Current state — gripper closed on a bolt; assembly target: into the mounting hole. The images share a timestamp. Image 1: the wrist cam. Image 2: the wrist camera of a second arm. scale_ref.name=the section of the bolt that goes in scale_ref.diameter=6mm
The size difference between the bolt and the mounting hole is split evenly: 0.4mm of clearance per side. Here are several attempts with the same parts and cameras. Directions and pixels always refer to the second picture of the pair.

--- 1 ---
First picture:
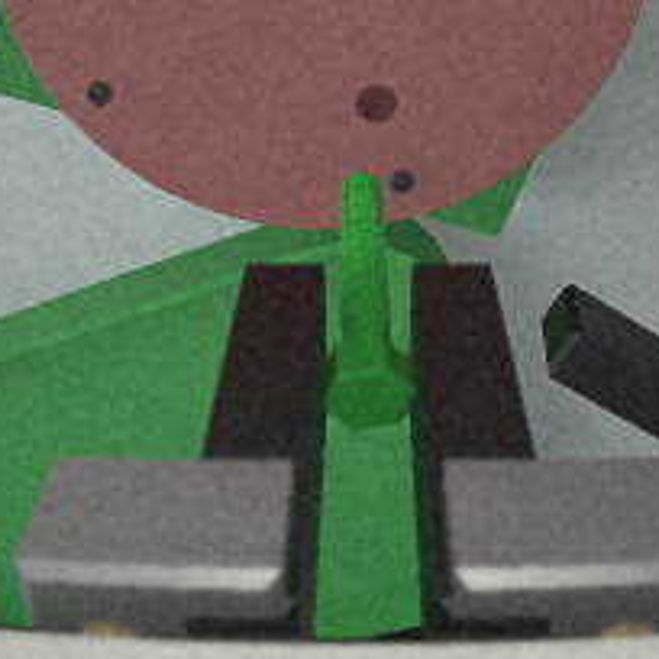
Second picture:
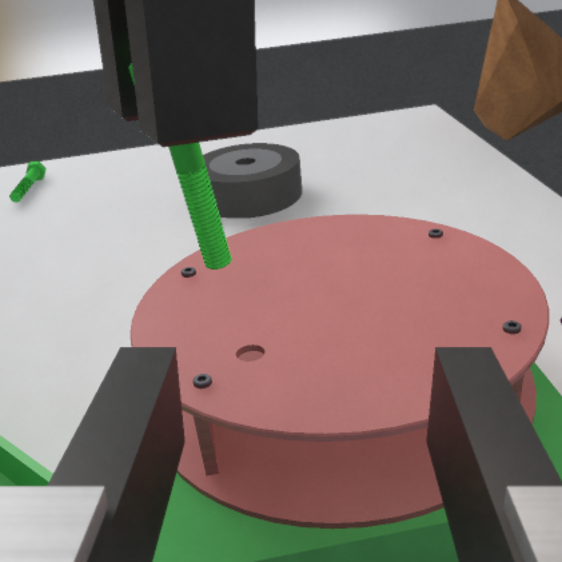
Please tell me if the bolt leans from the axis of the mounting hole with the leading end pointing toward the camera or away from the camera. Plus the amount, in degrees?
4 deg away
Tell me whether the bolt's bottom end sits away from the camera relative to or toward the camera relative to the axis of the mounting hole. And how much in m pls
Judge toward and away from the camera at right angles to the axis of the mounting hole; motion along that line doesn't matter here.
0.0011 m away
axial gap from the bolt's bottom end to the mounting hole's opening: 0.0234 m

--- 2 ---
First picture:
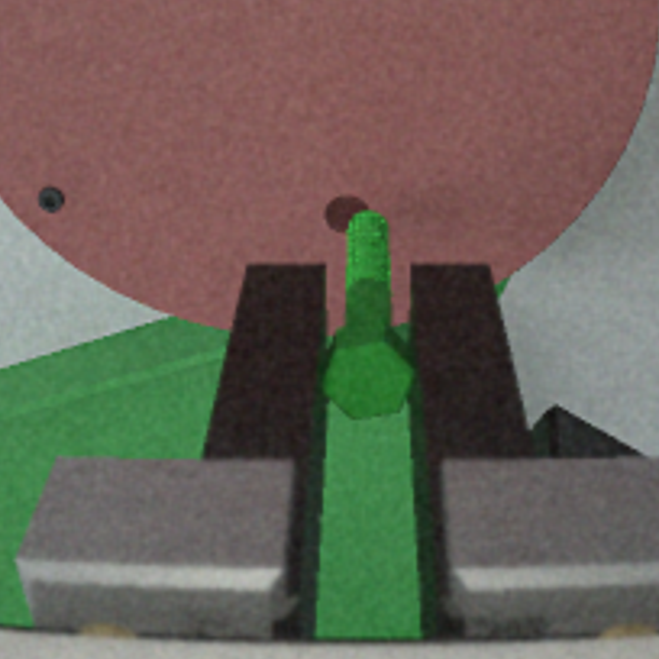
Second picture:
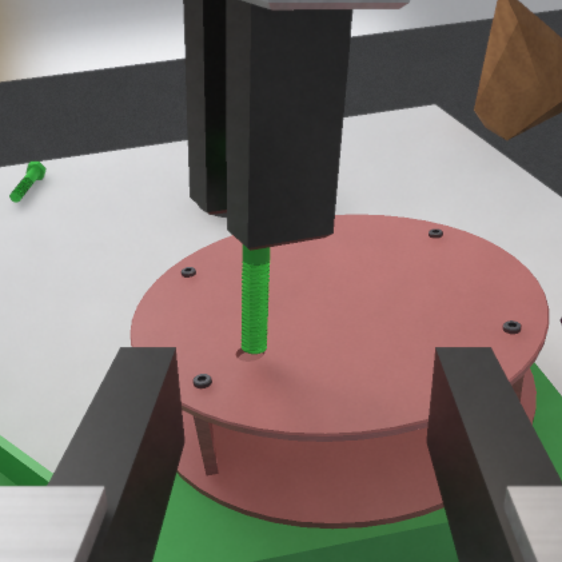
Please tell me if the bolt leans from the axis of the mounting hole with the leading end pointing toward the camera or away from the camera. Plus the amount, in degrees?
2 deg toward
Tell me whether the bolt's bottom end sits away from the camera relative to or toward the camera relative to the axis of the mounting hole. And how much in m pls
0.0031 m toward
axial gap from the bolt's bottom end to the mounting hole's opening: 0.0033 m

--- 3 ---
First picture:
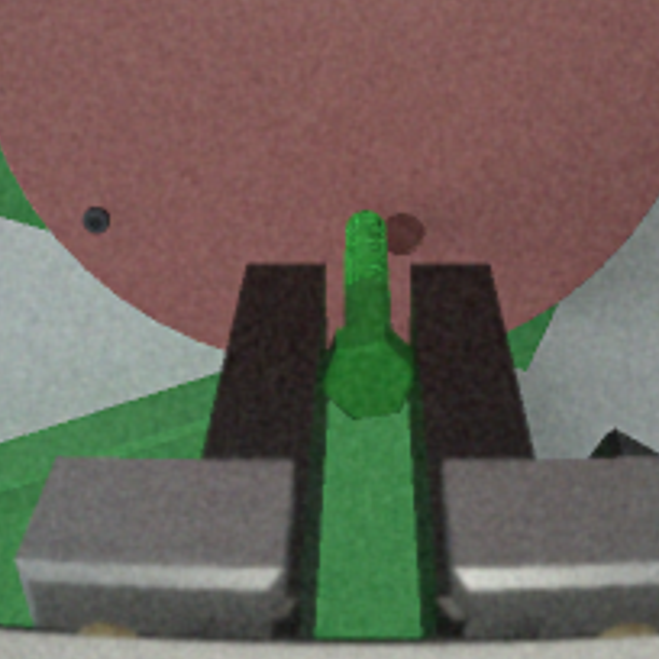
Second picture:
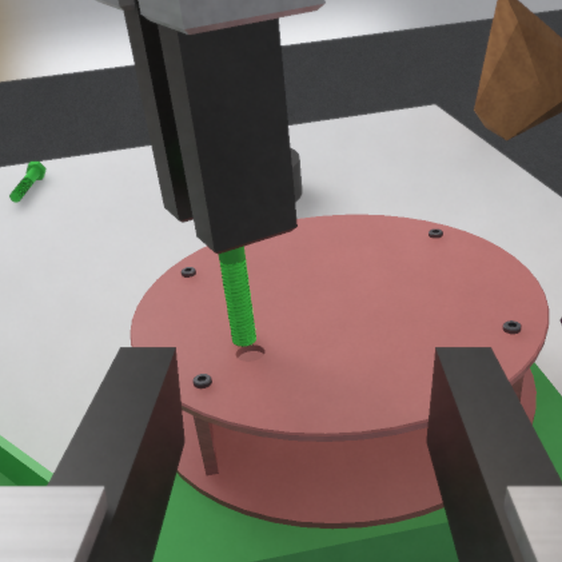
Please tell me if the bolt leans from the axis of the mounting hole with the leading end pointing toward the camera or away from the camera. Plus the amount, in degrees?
0 deg
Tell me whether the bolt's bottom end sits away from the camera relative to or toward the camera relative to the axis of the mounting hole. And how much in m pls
0.0055 m away
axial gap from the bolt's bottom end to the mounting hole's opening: 0.0002 m

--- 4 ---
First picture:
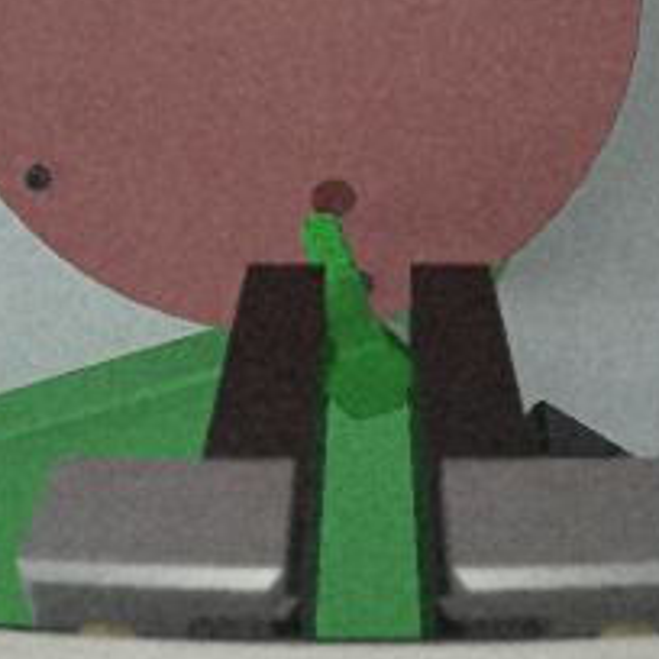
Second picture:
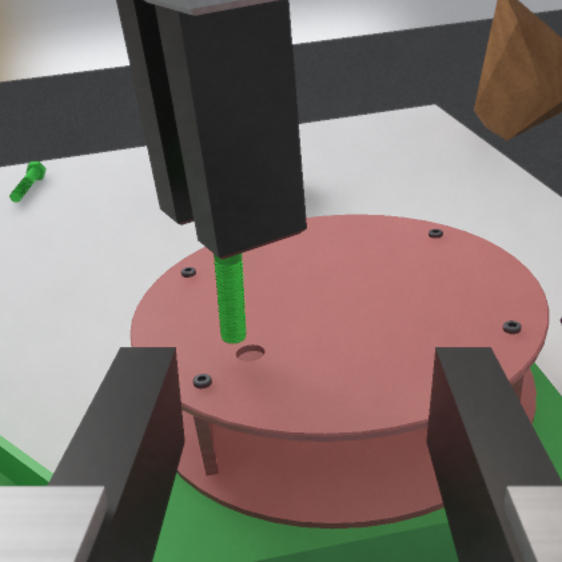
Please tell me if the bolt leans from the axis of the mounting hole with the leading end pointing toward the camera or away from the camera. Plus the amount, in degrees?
9 deg away
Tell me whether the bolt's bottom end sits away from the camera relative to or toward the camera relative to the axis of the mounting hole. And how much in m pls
0.0006 m away
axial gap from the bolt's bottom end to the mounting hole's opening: 0.0049 m
